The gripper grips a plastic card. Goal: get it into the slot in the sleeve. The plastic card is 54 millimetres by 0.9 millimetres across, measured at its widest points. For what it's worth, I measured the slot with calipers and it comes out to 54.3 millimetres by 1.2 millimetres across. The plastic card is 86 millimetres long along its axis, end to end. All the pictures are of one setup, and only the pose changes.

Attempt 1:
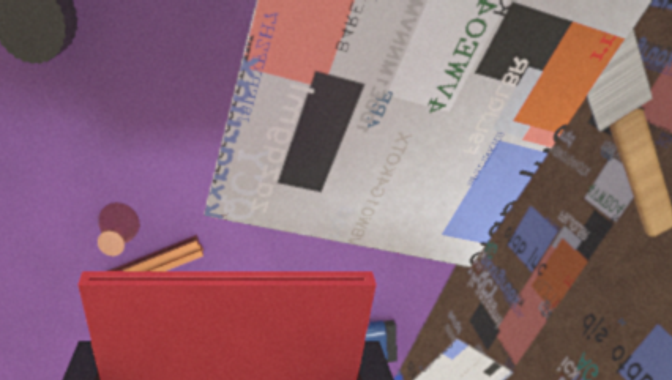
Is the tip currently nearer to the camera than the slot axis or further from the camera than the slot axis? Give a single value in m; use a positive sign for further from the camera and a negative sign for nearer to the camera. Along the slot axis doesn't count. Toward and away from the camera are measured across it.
0.0025

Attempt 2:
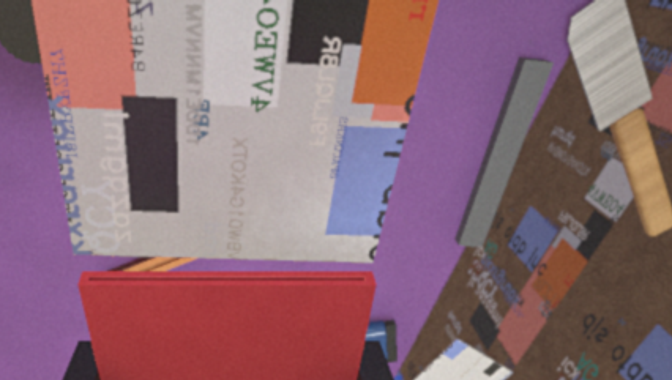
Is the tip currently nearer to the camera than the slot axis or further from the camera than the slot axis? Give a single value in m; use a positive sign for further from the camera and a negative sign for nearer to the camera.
-0.0049

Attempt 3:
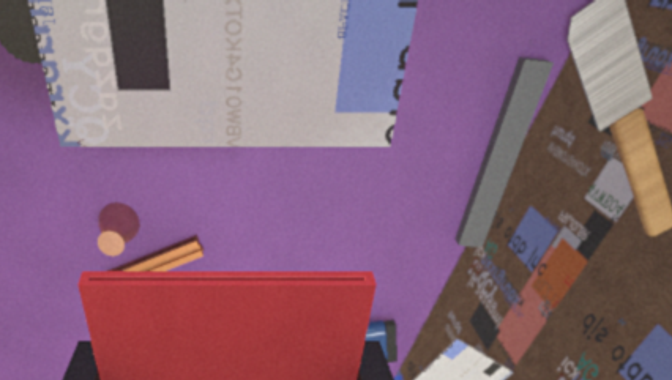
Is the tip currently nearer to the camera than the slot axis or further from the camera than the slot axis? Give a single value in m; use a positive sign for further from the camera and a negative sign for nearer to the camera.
0.0000

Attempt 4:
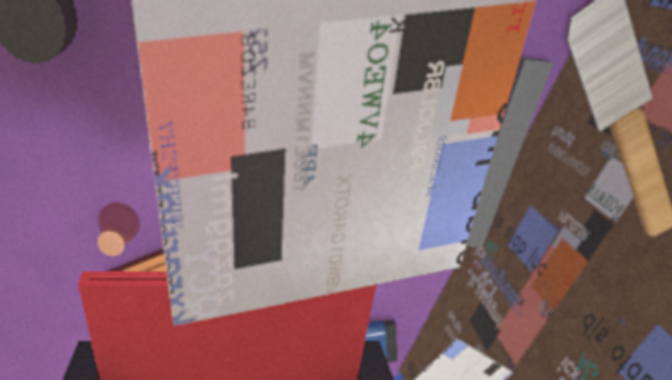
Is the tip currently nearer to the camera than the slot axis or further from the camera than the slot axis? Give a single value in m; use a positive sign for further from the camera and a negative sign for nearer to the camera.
-0.0103

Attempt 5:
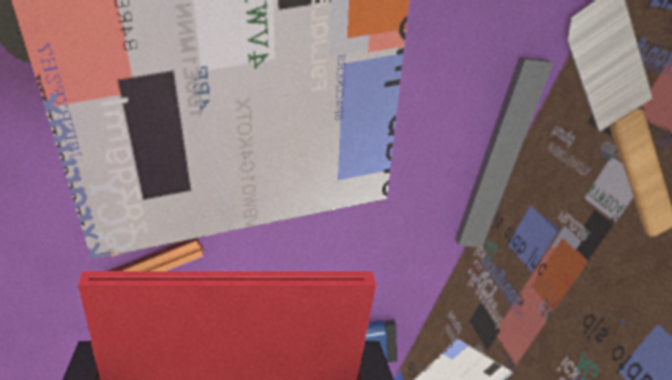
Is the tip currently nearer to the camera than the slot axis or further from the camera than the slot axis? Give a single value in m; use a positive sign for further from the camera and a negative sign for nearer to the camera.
-0.0029

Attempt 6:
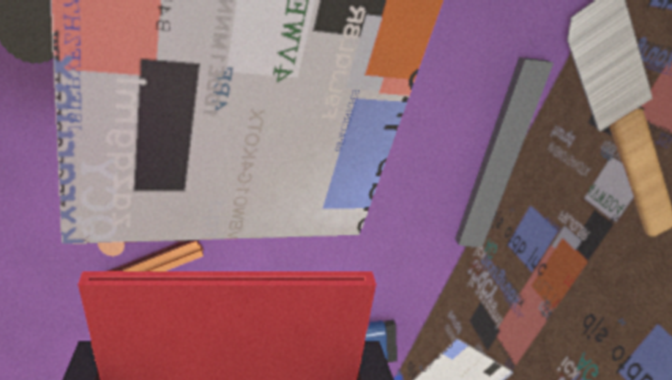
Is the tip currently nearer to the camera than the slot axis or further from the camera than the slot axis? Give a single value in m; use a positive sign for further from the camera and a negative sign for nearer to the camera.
-0.0070

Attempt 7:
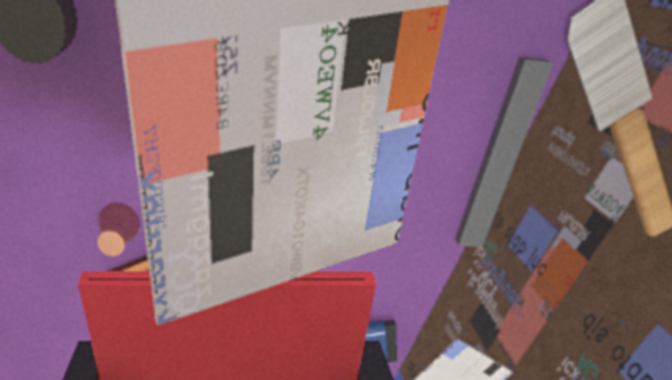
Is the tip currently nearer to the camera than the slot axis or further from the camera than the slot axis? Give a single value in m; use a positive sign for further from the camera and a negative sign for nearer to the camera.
-0.0032
